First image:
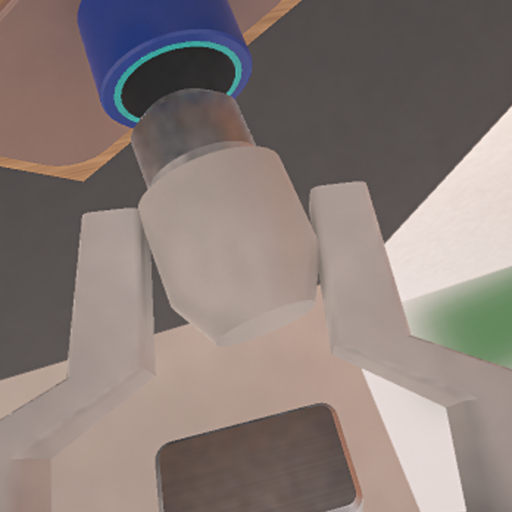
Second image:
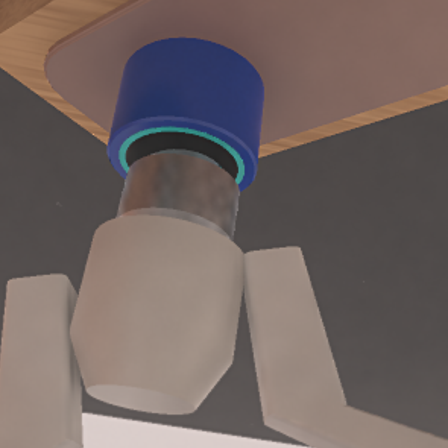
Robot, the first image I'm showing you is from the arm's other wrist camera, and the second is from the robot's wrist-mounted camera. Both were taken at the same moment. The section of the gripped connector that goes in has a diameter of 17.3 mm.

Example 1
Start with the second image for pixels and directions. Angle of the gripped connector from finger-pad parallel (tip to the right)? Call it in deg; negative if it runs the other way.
16
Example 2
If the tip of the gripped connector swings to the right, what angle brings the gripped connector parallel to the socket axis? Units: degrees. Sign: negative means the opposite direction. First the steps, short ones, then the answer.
Tip at [186, 172]
30 mm back along its center line: [148, 360]
If it were straight, that would be at [157, 362]
The difference has a component of 9.1 px to the left
At about 7.45 px/mm, that's 9.1 / 7.45 = 1.2 mm
Its back end leans asin(1.2 / 30) = 2° that way, so its tip points to the right
So: -2
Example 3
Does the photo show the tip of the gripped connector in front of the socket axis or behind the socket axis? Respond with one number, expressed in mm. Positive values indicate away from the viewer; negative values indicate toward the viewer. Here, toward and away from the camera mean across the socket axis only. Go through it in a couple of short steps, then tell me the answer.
The second image: tip at [186, 172], socket at [181, 165]
The first image: tip at [180, 113], socket at [179, 86]
Let g be the gap along the axis, d the offset away from the second image's camera, and s the offset to the right in the second image
s ≈ 0.8 mm
In the second image it looks 1.0 mm out along the axis: 0.85 g + 0.53 d = 1.0
In the first image it looks 3.8 mm out along the axis: 0.82 g - 0.56 d - 0.1 s = 3.8
Solving: g = 2.9 mm, d = -2.7 mm
So: -2.7
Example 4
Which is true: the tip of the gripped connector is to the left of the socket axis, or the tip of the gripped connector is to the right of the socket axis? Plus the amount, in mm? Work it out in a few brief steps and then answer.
Tip at [186, 172], socket at [181, 165]
Gap along the axis ≈ 2.9 mm
Pushed straight in, it lands at [188, 156]
Its miss has a component of 5.2 px to the right
Scale that way ≈ 6.37 px/mm
Offset = 5.2 / 6.37 = 0.8 mm
So: right, 0.8 mm
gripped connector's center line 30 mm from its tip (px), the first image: [251, 287]
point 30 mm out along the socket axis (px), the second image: [154, 346]
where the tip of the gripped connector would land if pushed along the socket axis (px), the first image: [175, 98]
